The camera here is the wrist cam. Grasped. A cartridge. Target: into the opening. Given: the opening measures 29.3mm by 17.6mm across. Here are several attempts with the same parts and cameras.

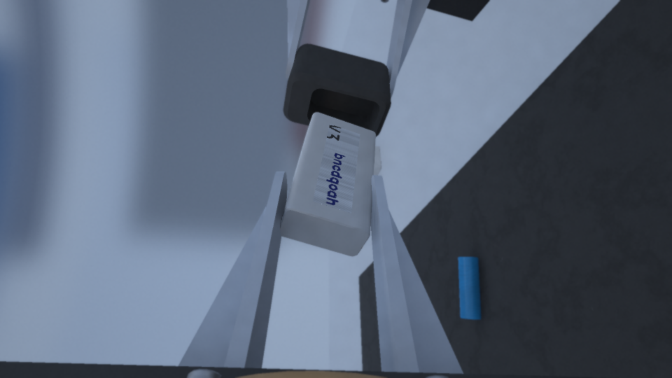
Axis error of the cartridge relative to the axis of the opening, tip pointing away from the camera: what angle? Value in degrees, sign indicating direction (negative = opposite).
0
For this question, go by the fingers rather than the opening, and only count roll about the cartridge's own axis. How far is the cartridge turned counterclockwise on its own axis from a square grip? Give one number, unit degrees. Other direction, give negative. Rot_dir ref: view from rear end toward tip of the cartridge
-16
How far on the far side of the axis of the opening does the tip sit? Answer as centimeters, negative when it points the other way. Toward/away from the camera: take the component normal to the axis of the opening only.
-0.26
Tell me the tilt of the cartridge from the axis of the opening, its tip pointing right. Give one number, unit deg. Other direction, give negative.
3

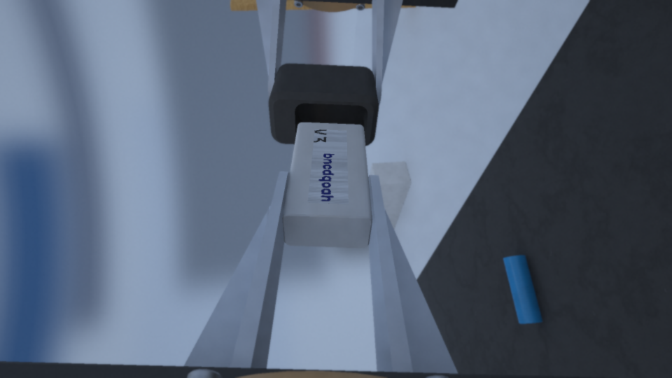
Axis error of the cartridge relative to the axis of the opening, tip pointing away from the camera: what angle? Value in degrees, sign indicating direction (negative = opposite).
0
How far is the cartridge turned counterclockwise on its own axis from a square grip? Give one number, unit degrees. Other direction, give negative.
0
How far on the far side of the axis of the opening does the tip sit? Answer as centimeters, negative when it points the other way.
0.00
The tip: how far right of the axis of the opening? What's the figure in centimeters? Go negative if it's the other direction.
0.00
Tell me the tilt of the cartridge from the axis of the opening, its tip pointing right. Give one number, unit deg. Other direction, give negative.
0

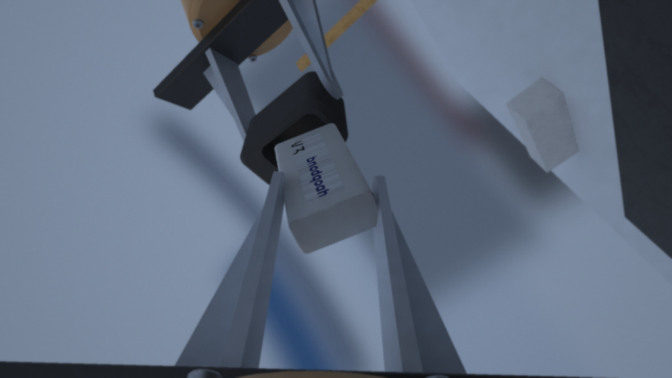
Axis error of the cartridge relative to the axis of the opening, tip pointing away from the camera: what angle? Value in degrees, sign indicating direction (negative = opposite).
7
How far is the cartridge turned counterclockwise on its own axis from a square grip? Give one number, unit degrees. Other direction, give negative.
20
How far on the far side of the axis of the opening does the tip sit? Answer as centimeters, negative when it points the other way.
-0.27
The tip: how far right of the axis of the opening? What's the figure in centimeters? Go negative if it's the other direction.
0.43
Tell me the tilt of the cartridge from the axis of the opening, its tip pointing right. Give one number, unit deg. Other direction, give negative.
-10
